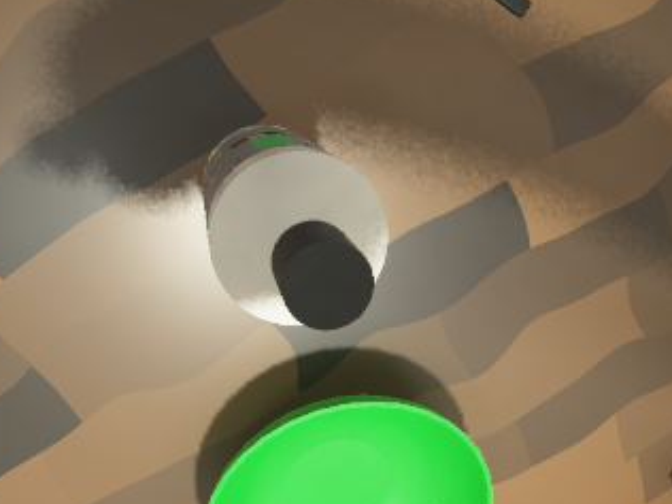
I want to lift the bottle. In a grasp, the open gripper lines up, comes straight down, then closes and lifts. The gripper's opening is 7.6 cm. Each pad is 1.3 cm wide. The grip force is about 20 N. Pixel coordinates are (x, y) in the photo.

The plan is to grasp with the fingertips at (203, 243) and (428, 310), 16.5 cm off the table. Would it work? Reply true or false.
true
